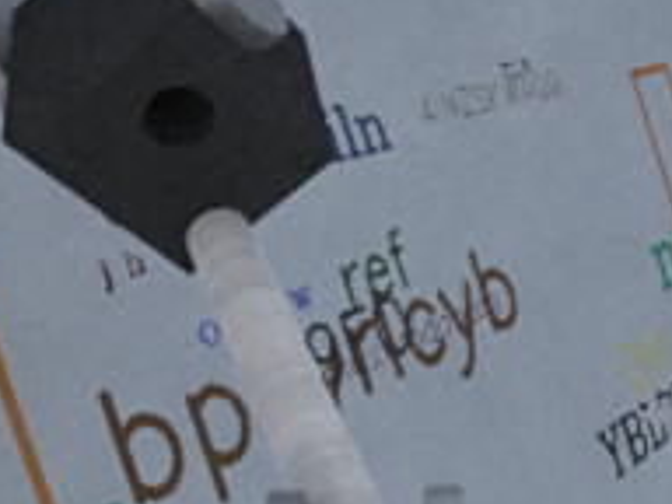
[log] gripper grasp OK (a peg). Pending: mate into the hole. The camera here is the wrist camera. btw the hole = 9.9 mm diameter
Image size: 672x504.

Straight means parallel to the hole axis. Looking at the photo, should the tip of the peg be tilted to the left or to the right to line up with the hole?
To the right.
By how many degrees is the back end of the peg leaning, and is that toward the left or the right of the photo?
11°, toward the right.
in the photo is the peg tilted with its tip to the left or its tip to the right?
left
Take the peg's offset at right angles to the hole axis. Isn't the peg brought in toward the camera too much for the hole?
No
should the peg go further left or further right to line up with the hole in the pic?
further left
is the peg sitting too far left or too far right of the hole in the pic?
too far right
